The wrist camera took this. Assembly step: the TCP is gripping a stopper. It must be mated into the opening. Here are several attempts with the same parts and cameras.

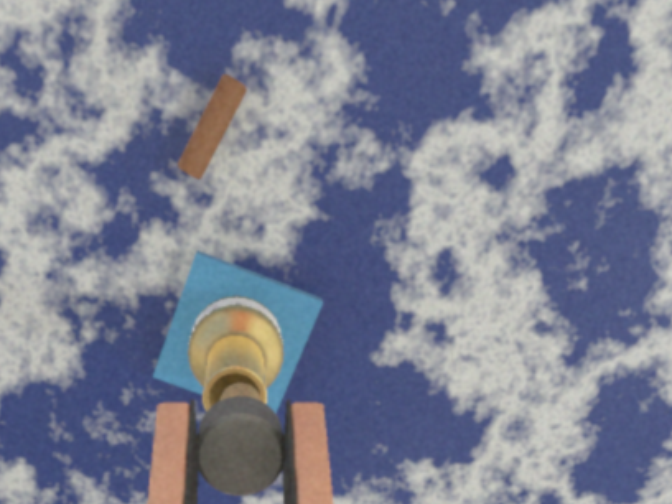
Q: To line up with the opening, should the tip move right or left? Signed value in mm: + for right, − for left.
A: -1.6
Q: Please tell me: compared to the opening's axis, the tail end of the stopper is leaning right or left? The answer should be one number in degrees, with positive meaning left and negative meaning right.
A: 0
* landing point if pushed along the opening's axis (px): [240, 387]
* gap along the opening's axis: 12.5 mm

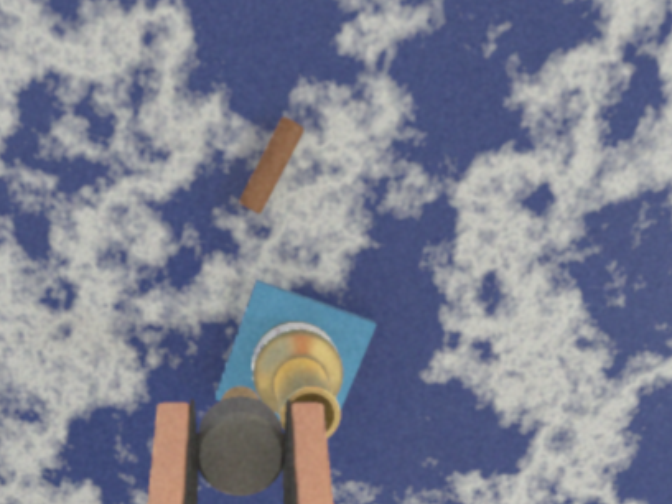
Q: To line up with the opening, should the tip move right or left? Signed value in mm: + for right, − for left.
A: 18.7
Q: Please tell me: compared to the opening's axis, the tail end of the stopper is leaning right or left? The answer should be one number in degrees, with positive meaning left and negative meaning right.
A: 0
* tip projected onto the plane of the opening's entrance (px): [240, 380]
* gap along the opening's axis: 24.2 mm

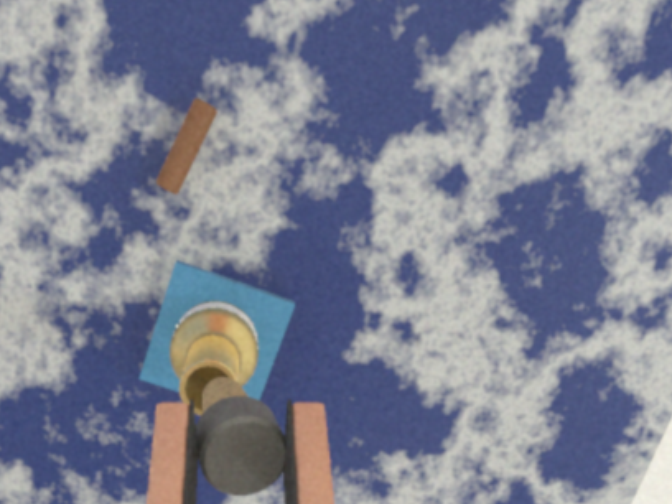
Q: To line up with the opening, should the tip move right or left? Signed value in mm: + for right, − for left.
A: -4.1
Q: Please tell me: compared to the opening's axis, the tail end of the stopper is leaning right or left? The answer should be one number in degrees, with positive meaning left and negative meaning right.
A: -10
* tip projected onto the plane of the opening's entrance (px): [225, 365]
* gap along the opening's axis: 30.6 mm

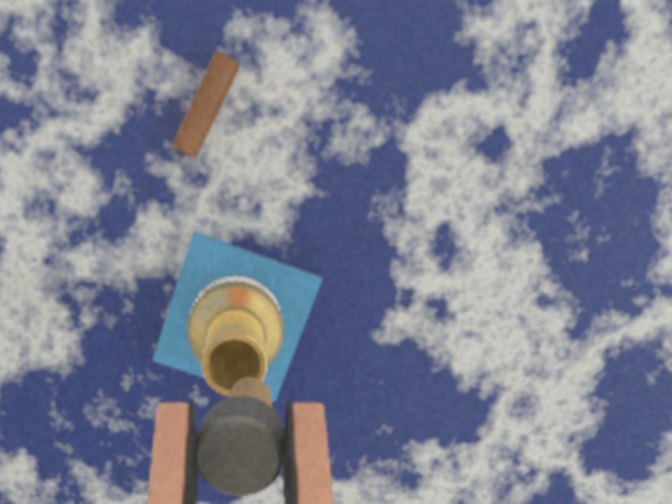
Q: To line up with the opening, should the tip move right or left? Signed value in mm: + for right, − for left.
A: -4.3
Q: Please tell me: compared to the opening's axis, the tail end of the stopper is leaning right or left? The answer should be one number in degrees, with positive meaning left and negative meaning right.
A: 5
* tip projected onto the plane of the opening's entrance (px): [250, 382]
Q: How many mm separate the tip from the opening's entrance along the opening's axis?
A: Hard to tell from nearly end-on: about 1 to 21 mm. A side view would help.

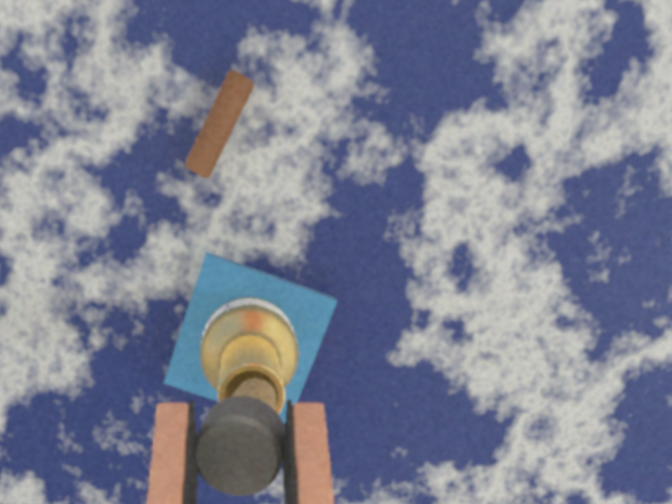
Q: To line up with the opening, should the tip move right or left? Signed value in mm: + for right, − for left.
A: -1.2
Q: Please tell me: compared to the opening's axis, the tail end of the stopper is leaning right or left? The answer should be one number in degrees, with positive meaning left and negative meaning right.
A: 8
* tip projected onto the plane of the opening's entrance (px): [255, 391]
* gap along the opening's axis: 5.4 mm

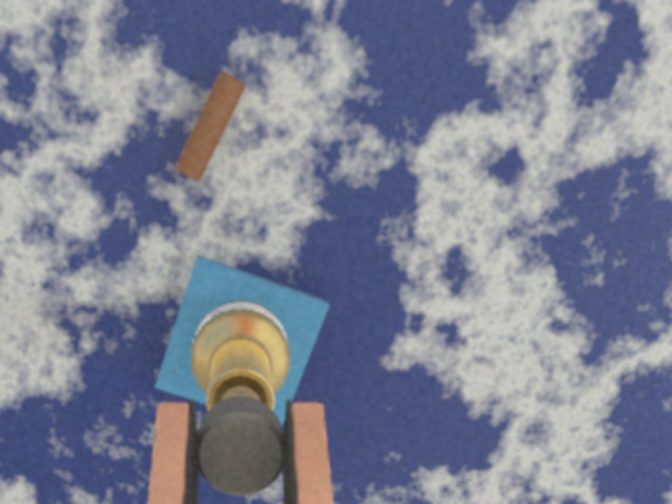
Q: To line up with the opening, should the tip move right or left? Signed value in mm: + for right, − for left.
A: 0.0
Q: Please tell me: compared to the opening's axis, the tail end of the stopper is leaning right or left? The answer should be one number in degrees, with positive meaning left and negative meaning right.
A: 0
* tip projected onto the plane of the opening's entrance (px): [240, 402]
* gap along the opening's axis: 2.8 mm

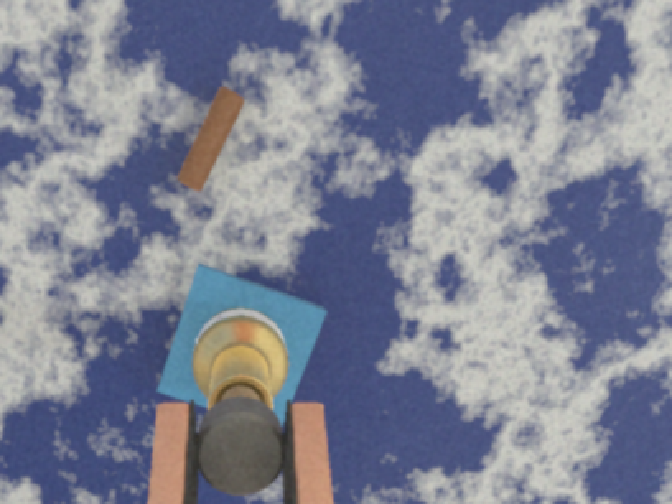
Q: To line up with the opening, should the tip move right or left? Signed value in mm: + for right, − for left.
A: 0.0
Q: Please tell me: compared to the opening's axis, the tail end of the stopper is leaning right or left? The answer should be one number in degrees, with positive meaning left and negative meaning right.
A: 0
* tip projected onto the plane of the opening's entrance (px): [240, 395]
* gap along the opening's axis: 9.1 mm
